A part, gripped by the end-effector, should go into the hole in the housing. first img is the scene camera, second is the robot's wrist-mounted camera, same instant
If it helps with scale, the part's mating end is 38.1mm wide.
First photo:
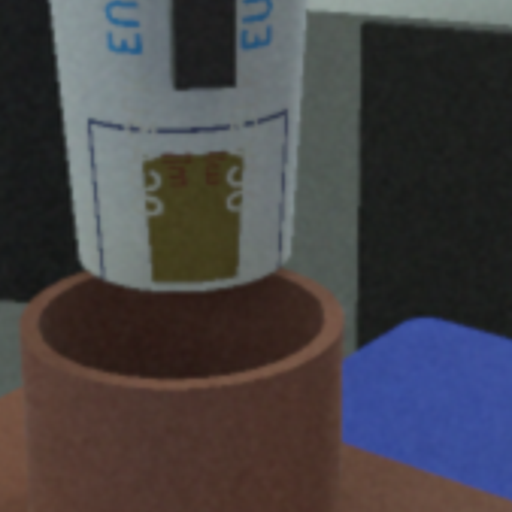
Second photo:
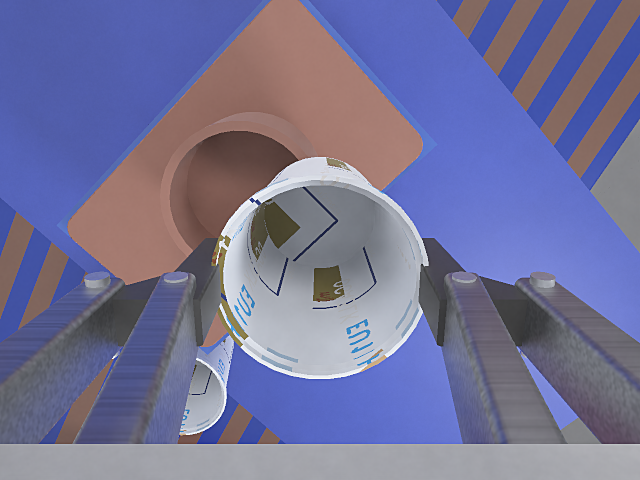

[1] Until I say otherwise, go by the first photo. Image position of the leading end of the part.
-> (185, 249)
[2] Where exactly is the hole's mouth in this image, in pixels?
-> (182, 316)
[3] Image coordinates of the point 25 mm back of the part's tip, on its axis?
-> (182, 117)
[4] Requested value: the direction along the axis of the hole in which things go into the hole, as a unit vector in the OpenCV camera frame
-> [-0.01, 0.95, 0.31]
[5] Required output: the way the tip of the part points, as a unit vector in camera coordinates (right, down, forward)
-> [0.00, 0.95, 0.31]
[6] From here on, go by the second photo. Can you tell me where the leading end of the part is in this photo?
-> (319, 215)
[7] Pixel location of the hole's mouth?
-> (241, 203)
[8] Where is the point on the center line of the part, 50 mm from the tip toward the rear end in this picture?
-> (319, 269)
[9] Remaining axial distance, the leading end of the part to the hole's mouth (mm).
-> 2 mm
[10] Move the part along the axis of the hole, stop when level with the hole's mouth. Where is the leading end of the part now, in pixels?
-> (319, 213)
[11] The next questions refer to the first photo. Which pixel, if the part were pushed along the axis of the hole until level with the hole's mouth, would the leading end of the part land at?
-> (185, 257)
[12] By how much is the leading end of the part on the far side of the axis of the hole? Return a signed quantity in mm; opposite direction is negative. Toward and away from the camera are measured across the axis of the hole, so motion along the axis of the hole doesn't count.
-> +26
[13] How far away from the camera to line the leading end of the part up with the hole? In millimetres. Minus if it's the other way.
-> -26
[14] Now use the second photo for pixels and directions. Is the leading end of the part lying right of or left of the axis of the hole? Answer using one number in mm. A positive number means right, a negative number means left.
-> +26
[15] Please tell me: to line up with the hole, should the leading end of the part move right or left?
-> left
